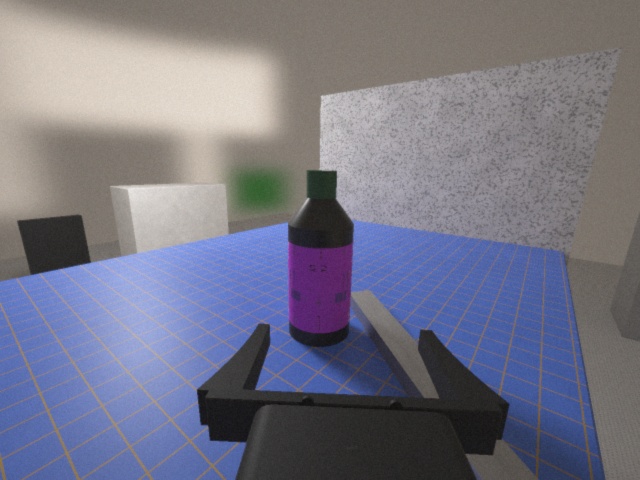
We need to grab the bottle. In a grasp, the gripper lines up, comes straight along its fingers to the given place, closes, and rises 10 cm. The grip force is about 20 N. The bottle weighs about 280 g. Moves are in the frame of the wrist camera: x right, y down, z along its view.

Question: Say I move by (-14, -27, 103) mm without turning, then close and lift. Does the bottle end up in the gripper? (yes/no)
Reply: yes

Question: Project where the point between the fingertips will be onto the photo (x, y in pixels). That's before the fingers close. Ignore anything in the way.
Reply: (320, 272)
